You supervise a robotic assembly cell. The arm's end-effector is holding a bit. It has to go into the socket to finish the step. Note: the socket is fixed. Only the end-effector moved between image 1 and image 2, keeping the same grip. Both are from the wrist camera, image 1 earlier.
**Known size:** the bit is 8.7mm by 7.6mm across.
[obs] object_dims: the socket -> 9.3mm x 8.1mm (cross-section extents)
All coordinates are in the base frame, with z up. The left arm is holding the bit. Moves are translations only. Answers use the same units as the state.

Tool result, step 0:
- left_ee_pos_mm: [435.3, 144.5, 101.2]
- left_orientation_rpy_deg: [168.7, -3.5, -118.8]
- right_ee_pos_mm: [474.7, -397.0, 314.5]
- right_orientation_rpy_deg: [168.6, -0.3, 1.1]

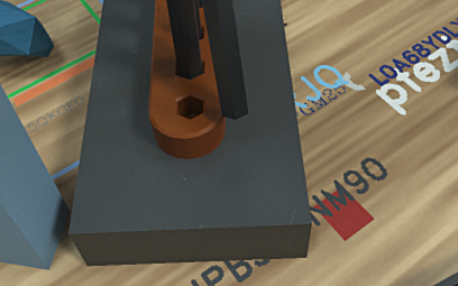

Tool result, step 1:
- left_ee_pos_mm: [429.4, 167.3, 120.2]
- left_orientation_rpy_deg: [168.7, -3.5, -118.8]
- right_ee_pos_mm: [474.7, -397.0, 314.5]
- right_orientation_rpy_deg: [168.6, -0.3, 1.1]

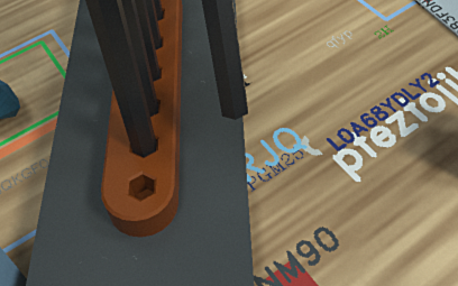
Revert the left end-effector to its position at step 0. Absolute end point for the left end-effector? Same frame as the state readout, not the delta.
[435.3, 144.5, 101.2]
